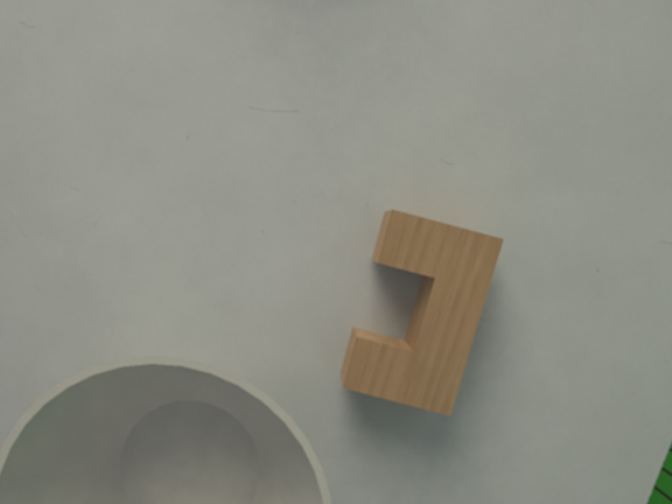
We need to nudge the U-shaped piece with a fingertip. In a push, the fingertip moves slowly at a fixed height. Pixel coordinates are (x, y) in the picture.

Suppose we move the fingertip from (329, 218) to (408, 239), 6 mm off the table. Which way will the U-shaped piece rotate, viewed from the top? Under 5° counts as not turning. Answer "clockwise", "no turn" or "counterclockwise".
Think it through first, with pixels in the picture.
In the picture, it goes mostly right.
The center of mass is at (423, 312). Projected to the push's height, it's at (420, 309).
The push's line passes above the center of mass.
Pushing right, above the center of mass, turns it clockwise.
Answer: clockwise
